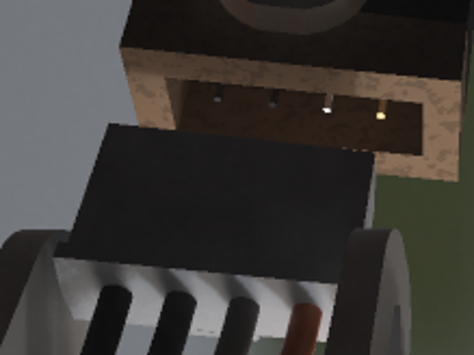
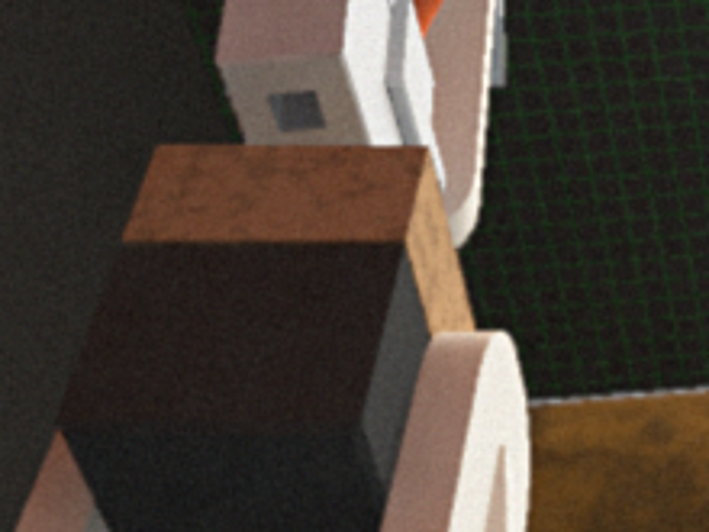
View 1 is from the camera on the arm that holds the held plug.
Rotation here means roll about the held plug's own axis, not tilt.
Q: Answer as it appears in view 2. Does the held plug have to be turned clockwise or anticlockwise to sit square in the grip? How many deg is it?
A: clockwise, 9°
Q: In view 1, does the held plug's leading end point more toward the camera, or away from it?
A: away
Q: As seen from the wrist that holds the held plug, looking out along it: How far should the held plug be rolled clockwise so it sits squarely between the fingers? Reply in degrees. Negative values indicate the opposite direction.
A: -9
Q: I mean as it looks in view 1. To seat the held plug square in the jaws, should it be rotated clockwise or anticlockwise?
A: anticlockwise
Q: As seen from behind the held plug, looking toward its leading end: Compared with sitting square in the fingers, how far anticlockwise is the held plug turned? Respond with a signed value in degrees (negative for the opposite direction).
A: -9
